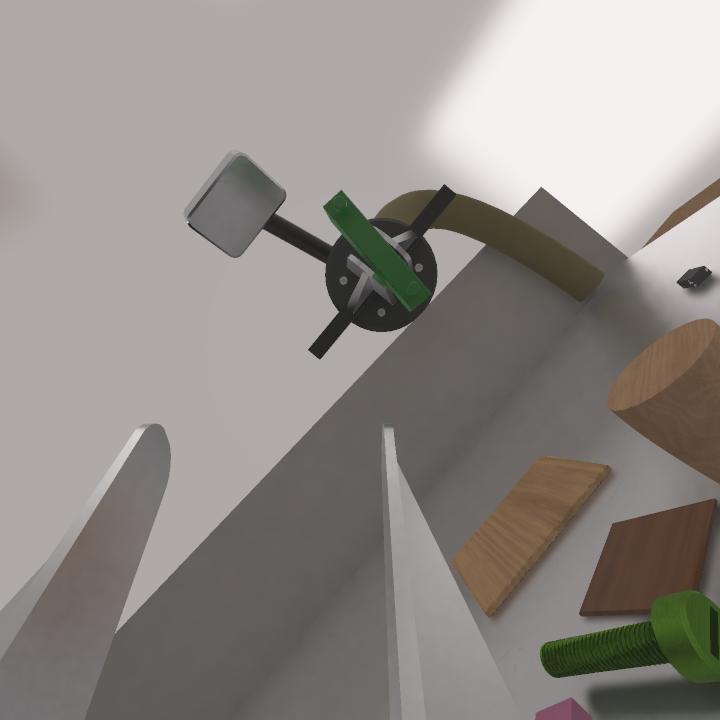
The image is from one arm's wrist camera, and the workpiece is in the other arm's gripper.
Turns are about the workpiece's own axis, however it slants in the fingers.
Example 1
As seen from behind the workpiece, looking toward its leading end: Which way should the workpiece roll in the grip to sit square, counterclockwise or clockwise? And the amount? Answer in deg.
Clockwise, 9 degrees

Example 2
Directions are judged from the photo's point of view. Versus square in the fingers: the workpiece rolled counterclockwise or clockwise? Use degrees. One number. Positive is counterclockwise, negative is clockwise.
-9
